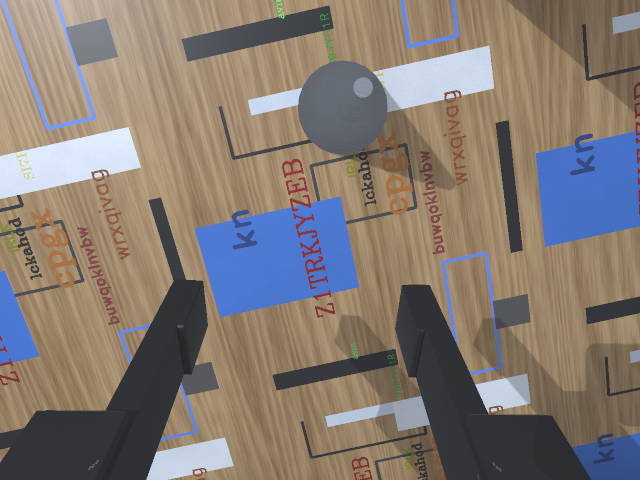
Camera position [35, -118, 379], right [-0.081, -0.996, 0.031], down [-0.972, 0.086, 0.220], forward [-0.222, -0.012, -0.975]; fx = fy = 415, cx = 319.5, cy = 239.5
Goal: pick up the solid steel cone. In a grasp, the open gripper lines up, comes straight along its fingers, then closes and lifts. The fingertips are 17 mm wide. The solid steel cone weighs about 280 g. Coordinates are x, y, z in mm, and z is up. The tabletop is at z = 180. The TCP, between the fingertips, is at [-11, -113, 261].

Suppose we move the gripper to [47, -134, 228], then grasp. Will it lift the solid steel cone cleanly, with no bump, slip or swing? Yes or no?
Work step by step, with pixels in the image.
Open fingertips: [264, 104] and [430, 110]
Their height above the table: 48 mm
Way in: clear.
The fingers overlap it by 22 mm from their tips.
Width at the pads: 16 mm
Once gripped, the pads press on it about 15° from head-on.
Weight: about 280 g
Center of mass: [347, 104]
The pads can hold that.
Answer: Yes

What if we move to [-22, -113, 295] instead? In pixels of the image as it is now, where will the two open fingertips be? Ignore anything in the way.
[176, 402] and [431, 405]

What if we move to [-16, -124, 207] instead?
[262, 265] and [397, 268]

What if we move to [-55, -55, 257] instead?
[53, 439] and [230, 440]

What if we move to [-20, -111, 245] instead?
[215, 311] and [384, 314]
